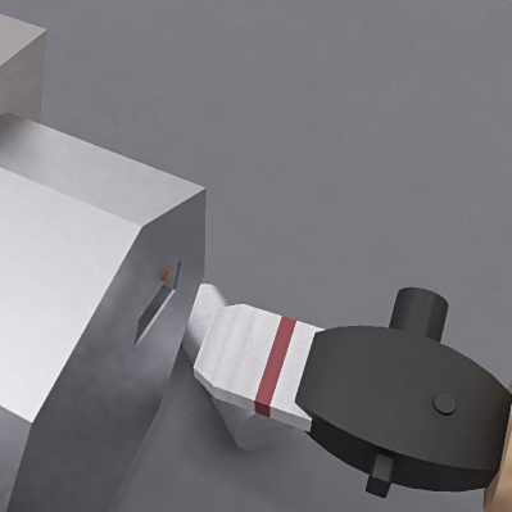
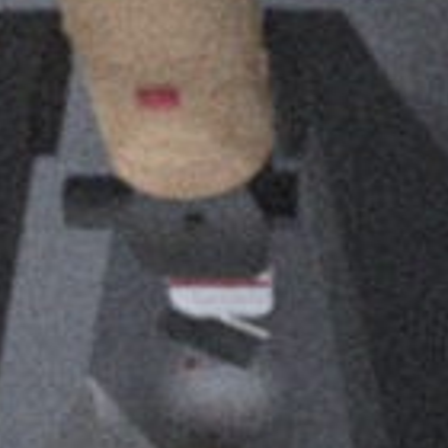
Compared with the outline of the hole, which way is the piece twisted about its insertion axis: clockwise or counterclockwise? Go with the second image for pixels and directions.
It's twisted counterclockwise.
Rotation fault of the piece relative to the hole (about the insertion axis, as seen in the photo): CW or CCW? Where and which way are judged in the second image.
CCW
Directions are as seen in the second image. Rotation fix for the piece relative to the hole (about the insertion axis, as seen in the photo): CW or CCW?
CW
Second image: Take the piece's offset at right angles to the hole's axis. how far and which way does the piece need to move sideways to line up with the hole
3 mm left
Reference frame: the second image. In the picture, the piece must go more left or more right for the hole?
More left
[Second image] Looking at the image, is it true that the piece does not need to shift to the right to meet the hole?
Yes
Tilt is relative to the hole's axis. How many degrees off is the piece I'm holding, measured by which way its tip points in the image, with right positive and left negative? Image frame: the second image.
6°
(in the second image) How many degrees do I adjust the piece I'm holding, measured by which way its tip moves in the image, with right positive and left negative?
-6°
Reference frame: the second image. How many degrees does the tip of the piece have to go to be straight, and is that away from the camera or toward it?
3°, toward the camera
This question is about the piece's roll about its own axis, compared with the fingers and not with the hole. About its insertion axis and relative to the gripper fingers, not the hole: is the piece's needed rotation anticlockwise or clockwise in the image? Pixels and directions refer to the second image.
anticlockwise
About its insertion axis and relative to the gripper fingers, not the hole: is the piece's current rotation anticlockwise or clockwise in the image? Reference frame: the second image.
clockwise
